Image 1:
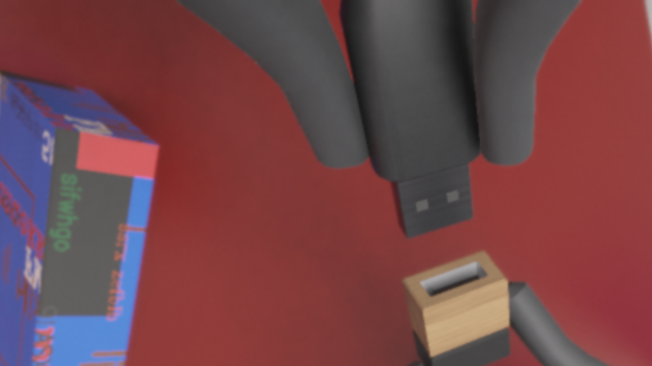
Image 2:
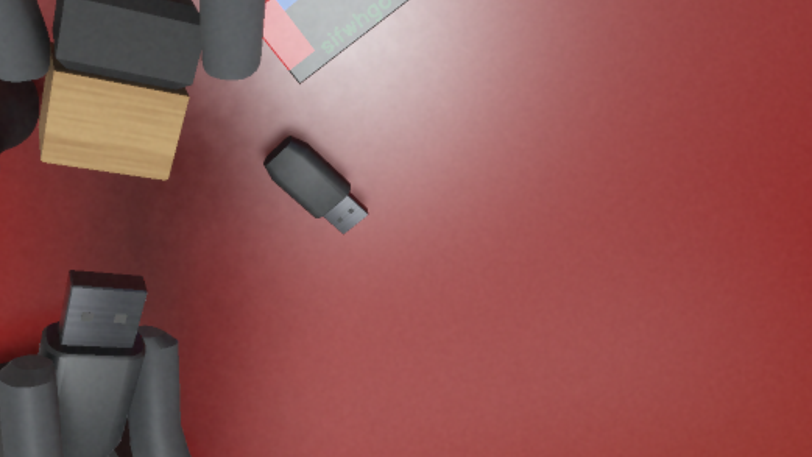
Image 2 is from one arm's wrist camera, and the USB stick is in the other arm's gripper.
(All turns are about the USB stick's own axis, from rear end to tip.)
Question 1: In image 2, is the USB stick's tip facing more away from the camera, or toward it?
Toward
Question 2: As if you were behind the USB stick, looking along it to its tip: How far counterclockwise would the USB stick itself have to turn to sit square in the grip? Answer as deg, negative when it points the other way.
-25
